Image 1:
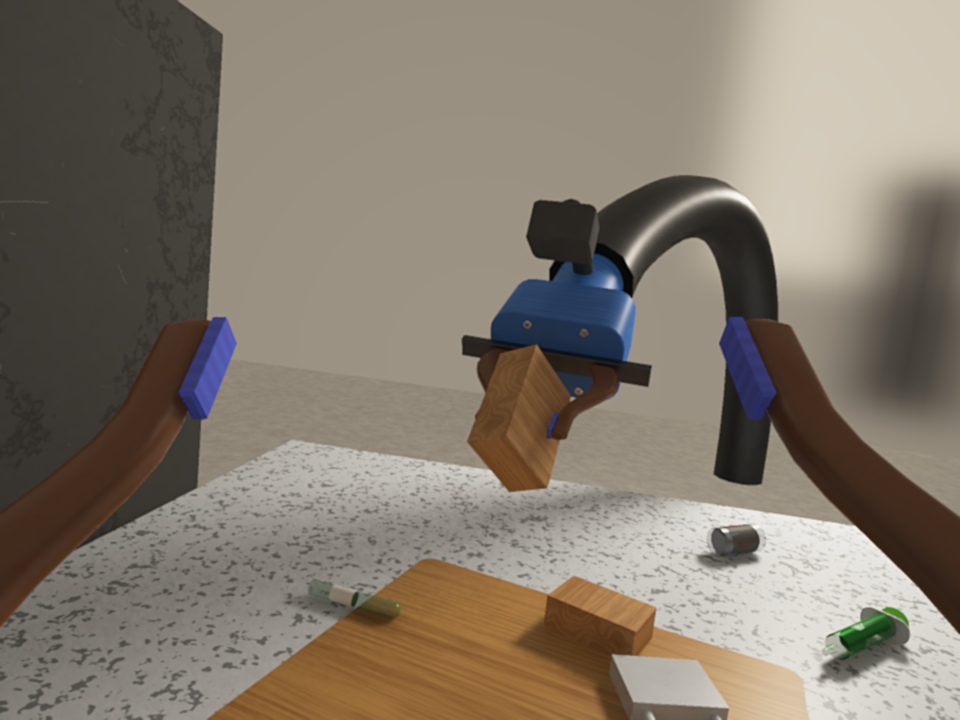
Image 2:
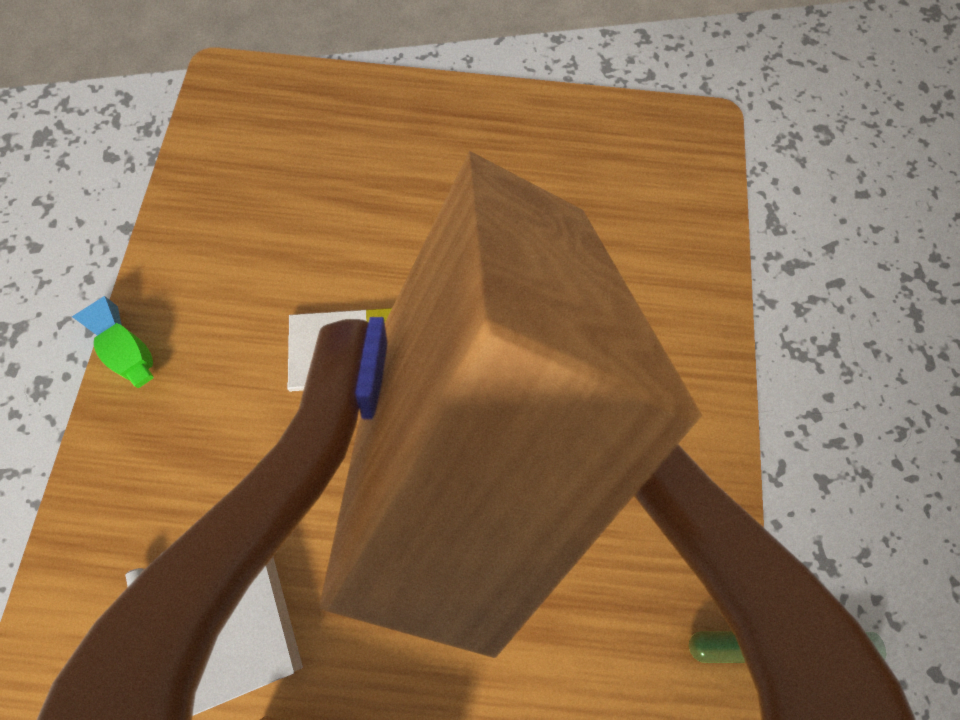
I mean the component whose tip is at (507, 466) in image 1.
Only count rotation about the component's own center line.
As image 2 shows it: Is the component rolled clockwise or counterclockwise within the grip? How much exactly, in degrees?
27° clockwise
